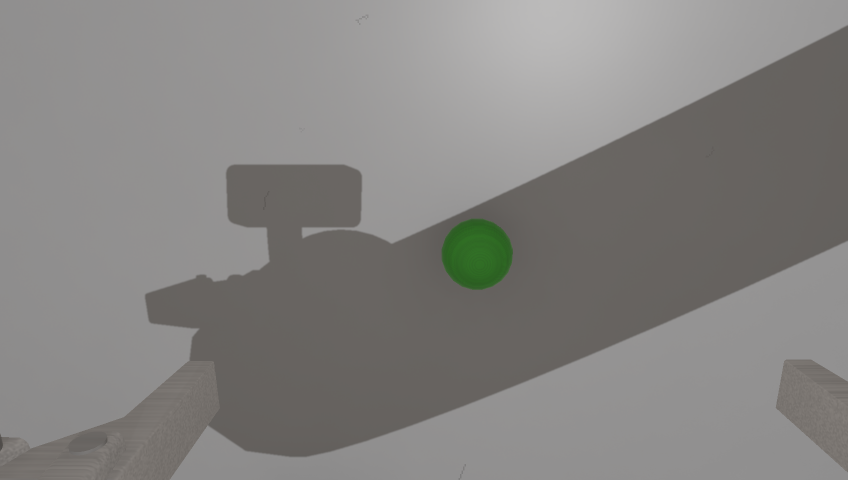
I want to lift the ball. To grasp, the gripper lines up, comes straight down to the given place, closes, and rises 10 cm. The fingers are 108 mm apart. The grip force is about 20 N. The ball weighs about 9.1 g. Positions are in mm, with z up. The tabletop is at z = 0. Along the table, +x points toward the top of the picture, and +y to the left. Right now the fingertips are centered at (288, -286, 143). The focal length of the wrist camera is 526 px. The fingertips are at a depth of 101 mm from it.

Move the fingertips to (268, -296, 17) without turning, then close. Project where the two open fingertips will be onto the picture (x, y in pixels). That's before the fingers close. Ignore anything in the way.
(358, 274) and (608, 273)

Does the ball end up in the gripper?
Yes.
